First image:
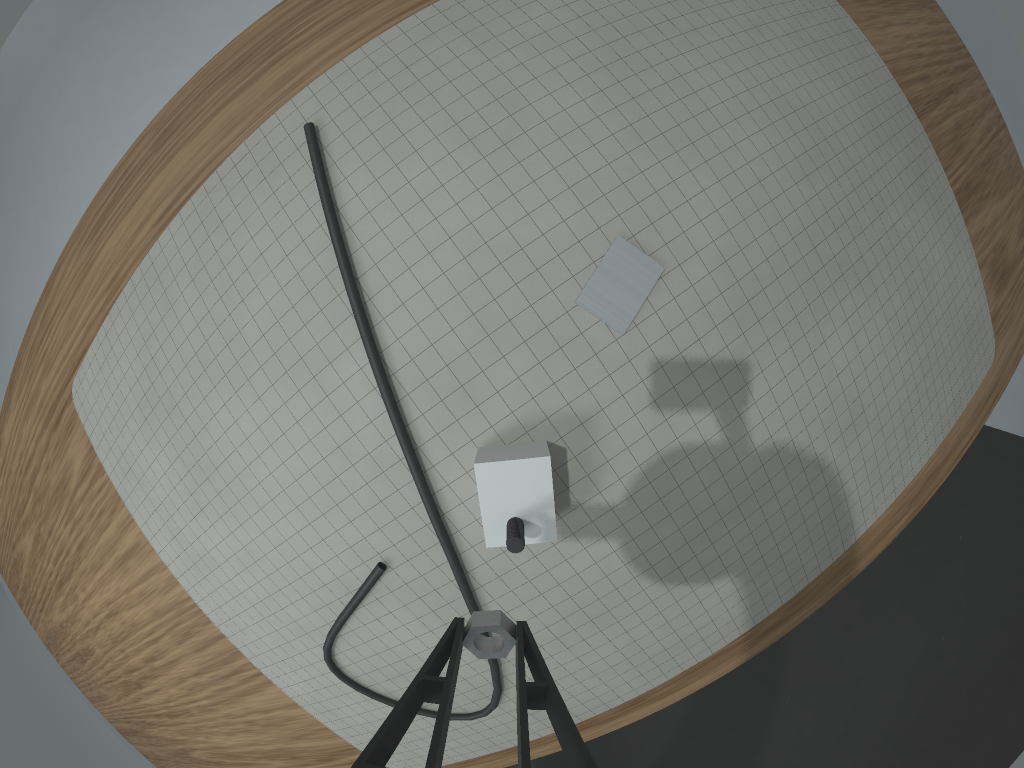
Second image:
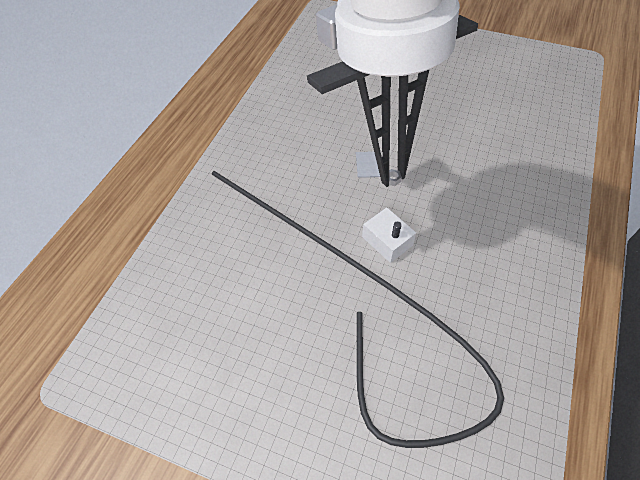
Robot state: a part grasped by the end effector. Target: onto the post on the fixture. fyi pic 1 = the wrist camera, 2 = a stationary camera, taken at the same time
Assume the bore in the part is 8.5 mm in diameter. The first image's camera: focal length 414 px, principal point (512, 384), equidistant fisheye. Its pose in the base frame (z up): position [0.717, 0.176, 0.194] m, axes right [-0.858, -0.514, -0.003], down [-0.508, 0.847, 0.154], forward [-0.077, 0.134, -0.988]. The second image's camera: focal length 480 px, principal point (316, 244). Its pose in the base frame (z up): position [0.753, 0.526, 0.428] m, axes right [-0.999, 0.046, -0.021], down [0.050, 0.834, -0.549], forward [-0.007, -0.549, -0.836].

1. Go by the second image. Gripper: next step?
Shift the part 12.0 mm to the right and 1.2 mm nearer to the camera. Then slide it straight on.
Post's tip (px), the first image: (515, 546)
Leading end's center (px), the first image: (490, 626)
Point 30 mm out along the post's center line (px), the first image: (515, 588)
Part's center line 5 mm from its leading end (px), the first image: (489, 638)
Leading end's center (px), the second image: (392, 180)
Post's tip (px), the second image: (397, 224)
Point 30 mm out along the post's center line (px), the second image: (401, 205)
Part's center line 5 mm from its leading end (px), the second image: (393, 176)
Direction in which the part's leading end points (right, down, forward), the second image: [0.02, 0.55, 0.83]
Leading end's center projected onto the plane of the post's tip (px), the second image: (385, 221)
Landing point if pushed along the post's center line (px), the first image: (497, 526)

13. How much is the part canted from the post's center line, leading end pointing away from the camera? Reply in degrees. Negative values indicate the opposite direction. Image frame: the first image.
0
